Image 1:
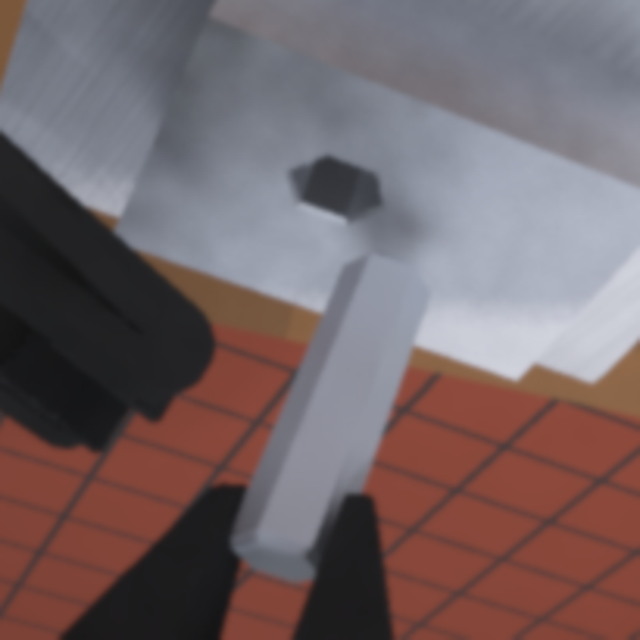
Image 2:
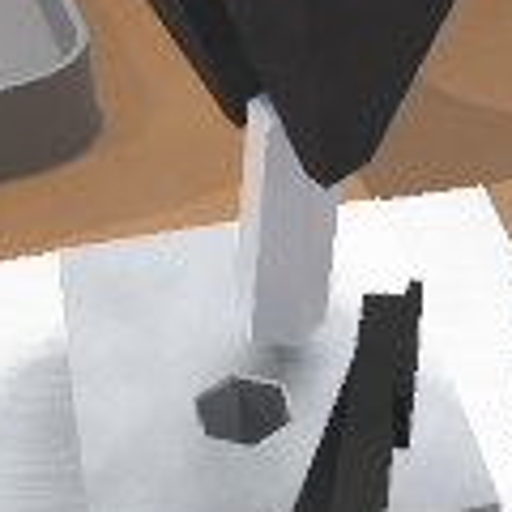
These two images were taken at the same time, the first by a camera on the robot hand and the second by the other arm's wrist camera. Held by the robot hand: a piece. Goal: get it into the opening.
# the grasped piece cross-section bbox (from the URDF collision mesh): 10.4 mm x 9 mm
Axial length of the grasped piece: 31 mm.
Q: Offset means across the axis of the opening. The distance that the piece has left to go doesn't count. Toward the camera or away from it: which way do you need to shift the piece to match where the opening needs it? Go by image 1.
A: Toward

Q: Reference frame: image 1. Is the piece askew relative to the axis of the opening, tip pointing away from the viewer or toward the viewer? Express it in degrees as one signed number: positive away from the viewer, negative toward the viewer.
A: -5

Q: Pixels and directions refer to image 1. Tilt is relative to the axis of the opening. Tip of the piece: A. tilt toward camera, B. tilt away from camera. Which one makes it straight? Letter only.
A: B

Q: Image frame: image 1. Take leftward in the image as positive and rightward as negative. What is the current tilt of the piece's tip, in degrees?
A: -6°

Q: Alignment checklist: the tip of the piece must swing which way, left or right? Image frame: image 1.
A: left

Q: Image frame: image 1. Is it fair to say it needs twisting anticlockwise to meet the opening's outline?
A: No
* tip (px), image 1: (389, 273)
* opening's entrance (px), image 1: (336, 190)
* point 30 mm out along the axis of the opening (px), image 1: (251, 459)
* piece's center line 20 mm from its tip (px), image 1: (321, 449)
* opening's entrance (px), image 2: (244, 408)
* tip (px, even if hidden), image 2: (279, 319)
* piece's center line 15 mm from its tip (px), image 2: (288, 220)
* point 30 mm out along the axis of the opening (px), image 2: (221, 186)
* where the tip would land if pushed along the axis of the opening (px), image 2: (280, 342)
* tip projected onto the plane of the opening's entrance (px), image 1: (396, 247)
